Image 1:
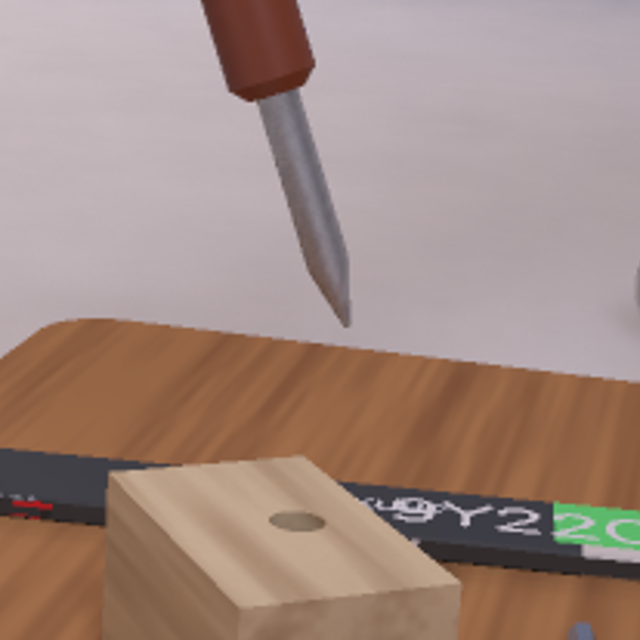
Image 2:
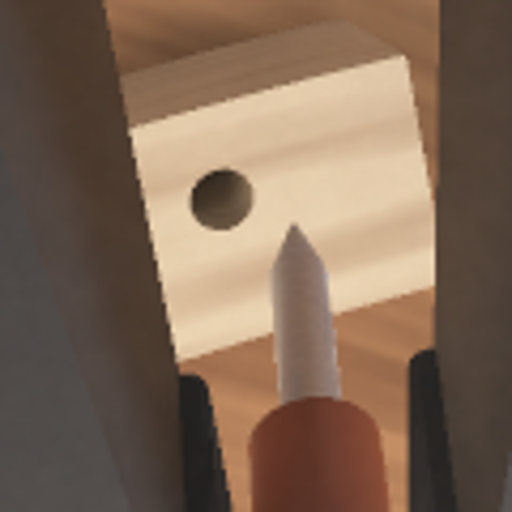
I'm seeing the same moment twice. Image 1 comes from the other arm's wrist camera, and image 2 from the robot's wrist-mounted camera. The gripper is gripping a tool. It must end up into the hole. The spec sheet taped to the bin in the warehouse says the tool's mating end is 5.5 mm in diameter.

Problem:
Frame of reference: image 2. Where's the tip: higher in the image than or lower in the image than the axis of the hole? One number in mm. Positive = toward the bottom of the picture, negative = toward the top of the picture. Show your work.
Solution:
Tip at [294, 226], hole at [222, 200]
Gap along the axis ≈ 26.9 mm
Pushed straight in, it lands at [234, 162]
Its miss has a component of 36.1 px toward the top of the picture
Scale that way ≈ 8.21 px/mm
Offset = 36.1 / 8.21 = 4.4 mm
Final answer: -4.4

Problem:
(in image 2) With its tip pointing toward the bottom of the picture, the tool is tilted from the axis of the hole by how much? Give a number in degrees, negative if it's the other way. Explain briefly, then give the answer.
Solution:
Tip at [294, 226]
30 mm back along its center line: [312, 425]
If it were straight, that would be at [383, 325]
The difference has a component of 99.2 px toward the bottom of the picture
At about 10.65 px/mm, that's 99.2 / 10.65 = 9.3 mm
Its rear end leans asin(9.3 / 30) = 18° that way, so its tip points toward the top of the picture
Final answer: -18

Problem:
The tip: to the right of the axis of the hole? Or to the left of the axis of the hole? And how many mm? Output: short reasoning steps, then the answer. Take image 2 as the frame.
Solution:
Tip at [294, 226], hole at [222, 200]
Gap along the axis ≈ 26.9 mm
Pushed straight in, it lands at [234, 162]
Its miss has a component of 14.7 px to the right
Scale that way ≈ 8.71 px/mm
Offset = 14.7 / 8.71 = 1.7 mm
Final answer: right, 1.7 mm

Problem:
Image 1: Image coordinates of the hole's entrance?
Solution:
[297, 521]

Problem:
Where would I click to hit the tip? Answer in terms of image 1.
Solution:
[347, 327]

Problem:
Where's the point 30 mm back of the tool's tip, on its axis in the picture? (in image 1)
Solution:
[278, 99]

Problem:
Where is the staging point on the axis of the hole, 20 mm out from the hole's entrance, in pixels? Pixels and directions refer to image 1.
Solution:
[307, 375]

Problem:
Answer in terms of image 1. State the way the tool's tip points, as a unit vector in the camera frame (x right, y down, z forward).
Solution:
[0.29, 0.94, 0.15]

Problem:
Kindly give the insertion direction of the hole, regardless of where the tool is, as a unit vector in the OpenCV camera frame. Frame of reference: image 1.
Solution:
[-0.05, 0.96, 0.29]

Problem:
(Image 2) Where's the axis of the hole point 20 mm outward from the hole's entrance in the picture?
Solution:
[263, 249]

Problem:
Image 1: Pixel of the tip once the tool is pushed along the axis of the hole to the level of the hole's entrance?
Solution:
[332, 525]

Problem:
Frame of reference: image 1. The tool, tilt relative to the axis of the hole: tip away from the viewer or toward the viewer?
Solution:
toward

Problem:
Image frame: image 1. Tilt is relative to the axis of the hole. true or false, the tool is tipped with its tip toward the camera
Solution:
true
